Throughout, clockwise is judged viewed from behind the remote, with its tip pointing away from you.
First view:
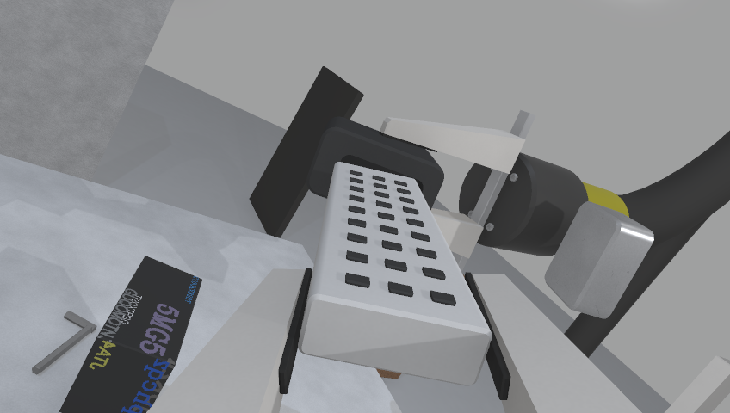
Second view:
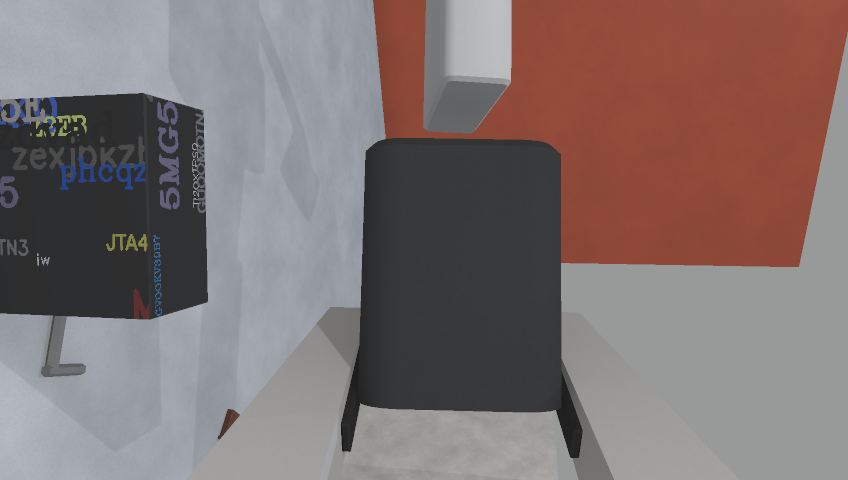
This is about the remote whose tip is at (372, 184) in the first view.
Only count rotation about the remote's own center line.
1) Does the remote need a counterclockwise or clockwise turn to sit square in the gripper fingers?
counterclockwise
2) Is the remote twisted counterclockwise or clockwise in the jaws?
clockwise
